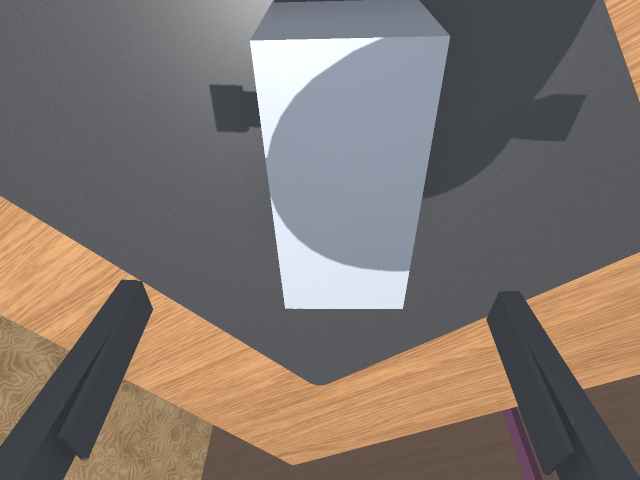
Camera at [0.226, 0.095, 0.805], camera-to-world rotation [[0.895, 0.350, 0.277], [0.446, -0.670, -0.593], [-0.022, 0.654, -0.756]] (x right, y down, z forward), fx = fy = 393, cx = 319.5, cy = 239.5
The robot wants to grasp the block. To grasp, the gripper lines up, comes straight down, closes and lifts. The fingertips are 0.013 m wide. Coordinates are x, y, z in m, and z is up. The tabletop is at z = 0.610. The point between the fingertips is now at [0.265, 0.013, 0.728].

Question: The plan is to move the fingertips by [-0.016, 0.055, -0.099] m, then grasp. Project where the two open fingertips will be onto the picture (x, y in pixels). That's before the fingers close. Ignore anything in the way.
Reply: [220, 11] and [480, 18]

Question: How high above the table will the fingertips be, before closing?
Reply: 0.019 m

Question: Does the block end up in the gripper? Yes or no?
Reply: Yes
